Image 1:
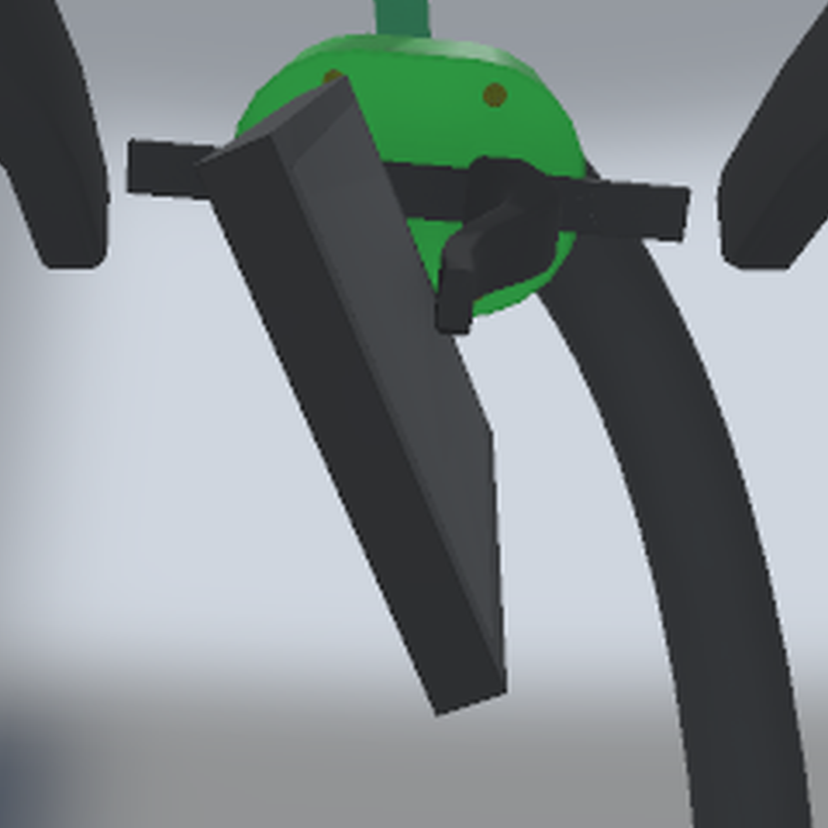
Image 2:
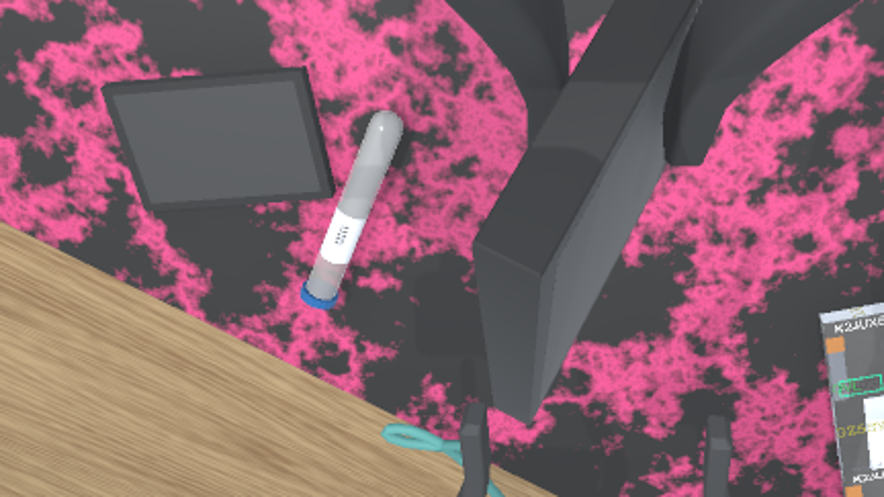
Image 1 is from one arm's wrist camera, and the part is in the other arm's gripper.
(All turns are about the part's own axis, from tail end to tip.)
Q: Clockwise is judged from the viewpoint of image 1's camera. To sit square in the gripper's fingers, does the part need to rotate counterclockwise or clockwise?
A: Clockwise
